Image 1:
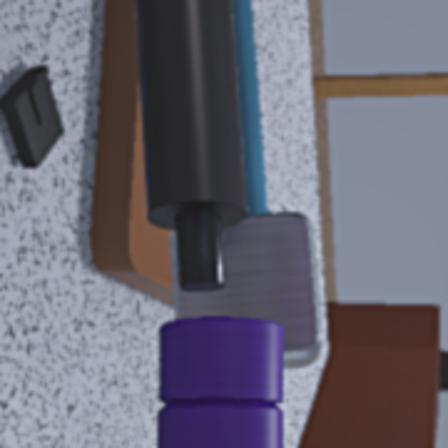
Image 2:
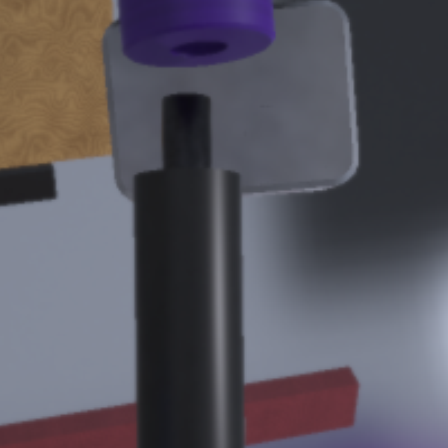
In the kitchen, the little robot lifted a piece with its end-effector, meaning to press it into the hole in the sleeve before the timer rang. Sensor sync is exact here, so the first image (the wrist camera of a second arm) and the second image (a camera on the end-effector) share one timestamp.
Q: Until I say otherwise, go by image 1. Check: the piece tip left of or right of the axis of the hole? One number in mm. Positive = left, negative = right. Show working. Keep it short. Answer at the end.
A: Tip at x=202, y=287, hole at x=221, y=326
Gap along the axis ≈ 3.4 mm
Pushed straight in, it lands at x=202, y=316
Its miss has a component of 19.6 px left
Scale that way ≈ 8.27 px/mm
Offset = 19.6 / 8.27 = 2.4 mm
So: 2.4
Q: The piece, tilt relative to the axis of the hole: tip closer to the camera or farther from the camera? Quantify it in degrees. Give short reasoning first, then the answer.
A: Tip at x=202, y=287
30 mm back along its center line: x=186, y=45
If it were straight, that would be at x=204, y=40
The difference has a component of 4.4 px farther from the camera
At about 3.89 px/mm, that's 4.4 / 3.89 = 1.1 mm
Its tail end leans asin(1.1 / 30) = 2° that way, so its tip points closer to the camera
So: 2° closer
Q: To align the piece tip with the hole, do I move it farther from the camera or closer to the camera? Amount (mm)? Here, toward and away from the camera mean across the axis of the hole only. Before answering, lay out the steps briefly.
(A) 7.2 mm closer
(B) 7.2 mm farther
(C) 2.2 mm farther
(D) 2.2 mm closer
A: Tip at x=202, y=287, hole at x=221, y=326
Gap along the axis ≈ 3.4 mm
Pushed straight in, it lands at x=202, y=316
Its miss has a component of 9.3 px closer to the camera
Scale that way ≈ 1.29 px/mm
Offset = 9.3 / 1.29 = 7.2 mm
So: B
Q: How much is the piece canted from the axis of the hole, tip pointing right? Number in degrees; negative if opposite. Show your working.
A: Tip at x=202, y=287
30 mm back along its center line: x=186, y=45
If it were straight, that would be at x=204, y=40
The difference has a component of 18.0 px left
At about 8.36 px/mm, that's 18.0 / 8.36 = 2.2 mm
Its tail end leans asin(2.2 / 30) = 4° that way, so its tip points right
So: 4
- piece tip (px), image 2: x=186, y=98
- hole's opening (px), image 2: x=199, y=49
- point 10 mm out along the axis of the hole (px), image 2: x=207, y=147
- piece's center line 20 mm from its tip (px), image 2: x=188, y=281
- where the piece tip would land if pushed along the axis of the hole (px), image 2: x=183, y=67
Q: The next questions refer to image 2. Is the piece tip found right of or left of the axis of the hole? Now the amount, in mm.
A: 1.8 mm left
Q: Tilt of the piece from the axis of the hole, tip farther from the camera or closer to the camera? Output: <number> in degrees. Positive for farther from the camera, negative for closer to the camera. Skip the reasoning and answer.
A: 2
